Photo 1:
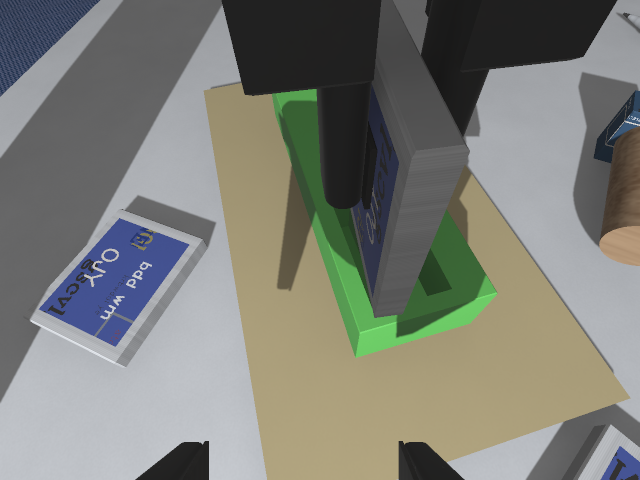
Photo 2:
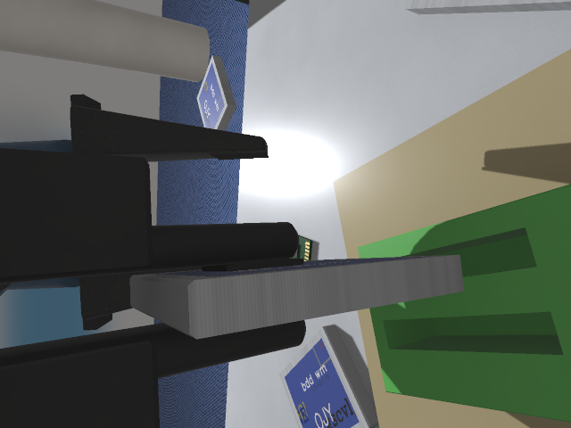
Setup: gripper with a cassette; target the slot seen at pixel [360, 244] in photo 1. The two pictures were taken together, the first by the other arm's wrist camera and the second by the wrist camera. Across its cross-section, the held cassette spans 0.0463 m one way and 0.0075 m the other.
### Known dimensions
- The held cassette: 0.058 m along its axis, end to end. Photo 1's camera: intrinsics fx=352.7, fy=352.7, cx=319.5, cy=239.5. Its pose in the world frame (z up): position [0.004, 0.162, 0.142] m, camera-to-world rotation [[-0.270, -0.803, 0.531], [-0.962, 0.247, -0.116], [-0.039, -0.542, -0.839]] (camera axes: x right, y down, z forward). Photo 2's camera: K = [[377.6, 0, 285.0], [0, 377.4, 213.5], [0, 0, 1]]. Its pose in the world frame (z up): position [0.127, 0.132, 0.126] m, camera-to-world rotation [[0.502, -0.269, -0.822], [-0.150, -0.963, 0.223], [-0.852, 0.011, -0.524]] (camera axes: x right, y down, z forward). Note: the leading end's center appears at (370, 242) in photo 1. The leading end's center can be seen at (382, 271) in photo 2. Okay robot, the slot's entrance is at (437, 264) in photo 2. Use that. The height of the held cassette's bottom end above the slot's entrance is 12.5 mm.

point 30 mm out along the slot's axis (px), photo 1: (367, 184)
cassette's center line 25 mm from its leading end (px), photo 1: (378, 186)
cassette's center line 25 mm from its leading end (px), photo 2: (301, 281)
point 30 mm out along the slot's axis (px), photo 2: (349, 275)
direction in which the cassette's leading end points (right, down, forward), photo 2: [0.85, 0.00, 0.52]
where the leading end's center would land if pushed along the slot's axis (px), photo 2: (414, 267)
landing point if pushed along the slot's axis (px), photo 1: (367, 263)

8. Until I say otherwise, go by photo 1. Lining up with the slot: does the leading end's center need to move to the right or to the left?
left

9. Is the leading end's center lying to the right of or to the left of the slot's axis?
right

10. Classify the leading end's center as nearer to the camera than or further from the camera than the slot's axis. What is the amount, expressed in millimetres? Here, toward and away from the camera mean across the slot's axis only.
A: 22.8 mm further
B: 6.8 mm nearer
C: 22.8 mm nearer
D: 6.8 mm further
B

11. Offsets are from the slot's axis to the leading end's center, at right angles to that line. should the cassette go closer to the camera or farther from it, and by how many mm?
farther from the camera, 6.8 mm

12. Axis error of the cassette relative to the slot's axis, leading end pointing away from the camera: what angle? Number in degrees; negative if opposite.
0

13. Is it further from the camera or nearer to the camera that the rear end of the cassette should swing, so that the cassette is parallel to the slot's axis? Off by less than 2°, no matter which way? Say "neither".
neither

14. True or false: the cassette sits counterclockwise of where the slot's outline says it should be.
False.

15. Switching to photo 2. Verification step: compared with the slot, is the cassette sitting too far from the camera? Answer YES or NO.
YES

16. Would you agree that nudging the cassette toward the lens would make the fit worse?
No
